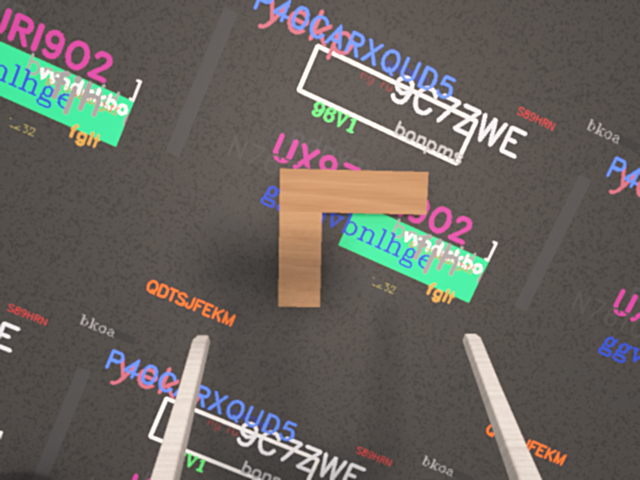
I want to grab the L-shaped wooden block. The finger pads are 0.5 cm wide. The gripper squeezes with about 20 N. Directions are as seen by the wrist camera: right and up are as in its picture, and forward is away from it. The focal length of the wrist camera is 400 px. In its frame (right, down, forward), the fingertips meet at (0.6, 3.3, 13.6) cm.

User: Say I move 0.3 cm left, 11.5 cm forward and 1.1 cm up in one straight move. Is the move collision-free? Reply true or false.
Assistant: true

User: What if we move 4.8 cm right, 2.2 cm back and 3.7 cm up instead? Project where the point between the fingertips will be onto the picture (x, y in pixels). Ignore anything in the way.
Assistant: (508, 226)

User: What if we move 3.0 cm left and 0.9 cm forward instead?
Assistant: (253, 331)
